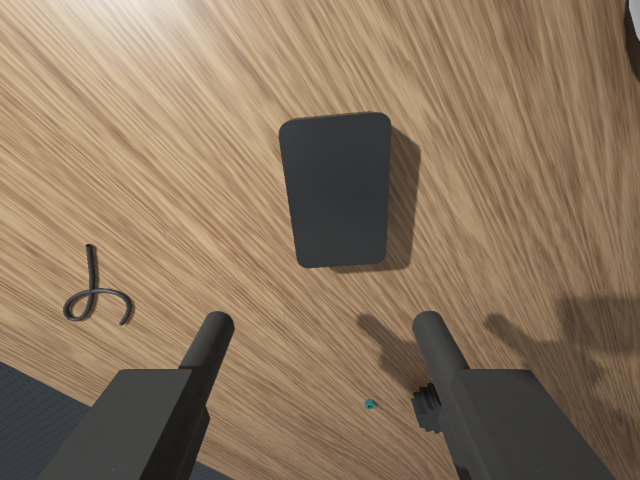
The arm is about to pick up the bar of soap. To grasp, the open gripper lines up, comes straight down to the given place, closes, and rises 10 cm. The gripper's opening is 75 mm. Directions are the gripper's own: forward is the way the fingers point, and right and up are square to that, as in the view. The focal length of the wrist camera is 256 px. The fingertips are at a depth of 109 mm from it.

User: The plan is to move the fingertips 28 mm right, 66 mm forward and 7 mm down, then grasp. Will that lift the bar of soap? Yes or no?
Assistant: No

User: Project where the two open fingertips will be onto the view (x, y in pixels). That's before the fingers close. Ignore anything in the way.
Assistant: [308, 254] and [422, 254]

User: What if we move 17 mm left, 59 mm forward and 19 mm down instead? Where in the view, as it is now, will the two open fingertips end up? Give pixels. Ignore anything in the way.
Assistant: [240, 275] and [353, 275]

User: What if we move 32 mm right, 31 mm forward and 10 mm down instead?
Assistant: [312, 292] and [449, 292]
